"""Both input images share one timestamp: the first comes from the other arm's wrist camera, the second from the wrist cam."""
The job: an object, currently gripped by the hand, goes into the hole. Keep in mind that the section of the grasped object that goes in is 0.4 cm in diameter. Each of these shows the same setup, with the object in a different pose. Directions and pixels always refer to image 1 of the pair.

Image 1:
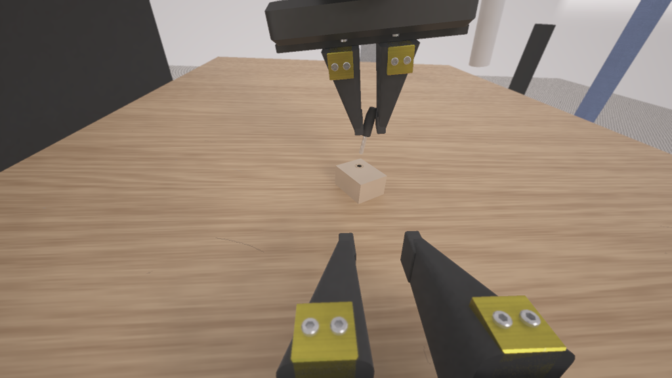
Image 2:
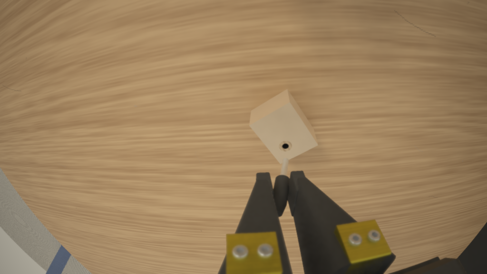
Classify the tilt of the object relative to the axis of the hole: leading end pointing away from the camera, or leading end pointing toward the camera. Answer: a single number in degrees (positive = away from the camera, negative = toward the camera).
-4
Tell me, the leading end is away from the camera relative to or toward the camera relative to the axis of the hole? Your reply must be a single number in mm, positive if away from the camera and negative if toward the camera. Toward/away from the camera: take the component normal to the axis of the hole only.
1.8
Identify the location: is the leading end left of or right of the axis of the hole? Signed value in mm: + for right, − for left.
0.1

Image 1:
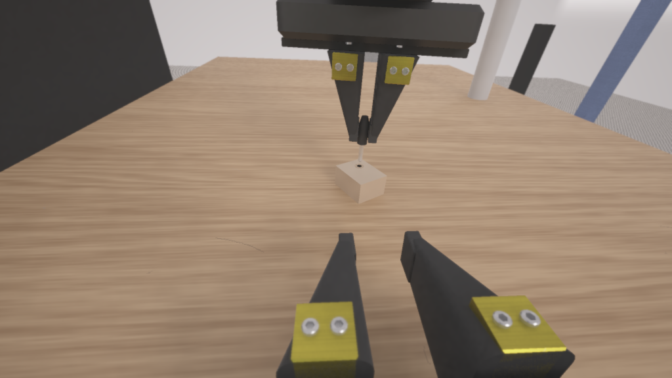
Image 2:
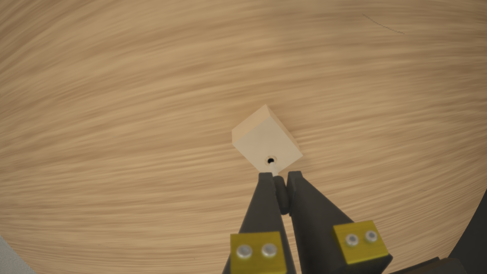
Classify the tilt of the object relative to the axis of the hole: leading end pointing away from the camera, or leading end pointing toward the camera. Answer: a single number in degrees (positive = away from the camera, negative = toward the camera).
0
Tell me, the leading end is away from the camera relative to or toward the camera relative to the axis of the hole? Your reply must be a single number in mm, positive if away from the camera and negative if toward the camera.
-1.6
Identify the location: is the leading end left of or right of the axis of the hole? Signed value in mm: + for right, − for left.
0.1

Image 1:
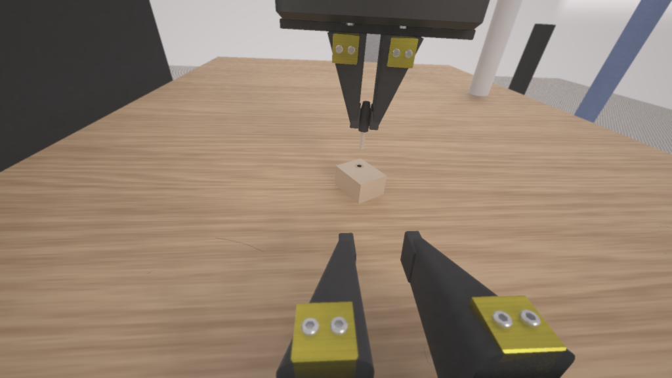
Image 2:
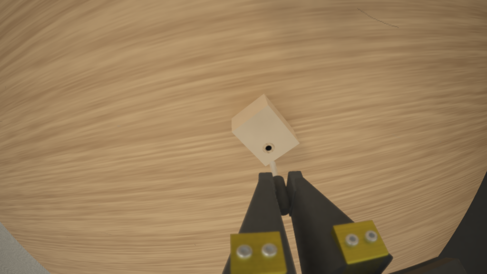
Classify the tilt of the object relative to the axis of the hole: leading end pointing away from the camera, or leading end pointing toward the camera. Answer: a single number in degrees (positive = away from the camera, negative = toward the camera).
0
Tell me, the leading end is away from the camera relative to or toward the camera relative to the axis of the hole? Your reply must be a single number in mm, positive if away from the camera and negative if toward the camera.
0.0
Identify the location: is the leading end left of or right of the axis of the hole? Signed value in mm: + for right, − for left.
0.0

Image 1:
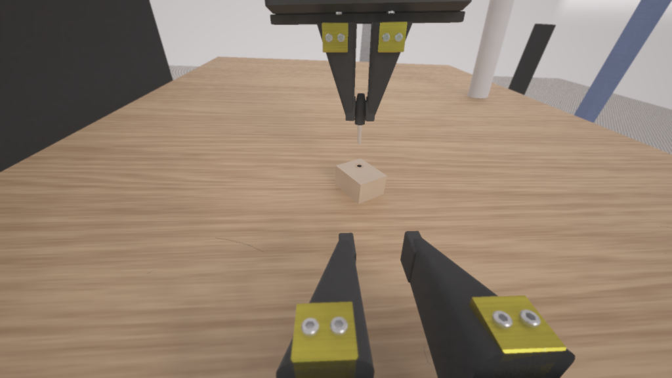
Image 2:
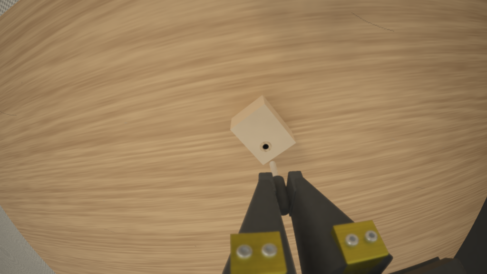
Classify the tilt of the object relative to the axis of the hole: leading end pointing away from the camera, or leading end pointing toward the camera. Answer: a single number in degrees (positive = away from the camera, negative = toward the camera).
-4
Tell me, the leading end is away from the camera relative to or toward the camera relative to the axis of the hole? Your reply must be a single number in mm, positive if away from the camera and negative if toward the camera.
-1.0
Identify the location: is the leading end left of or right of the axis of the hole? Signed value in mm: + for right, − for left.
-2.6
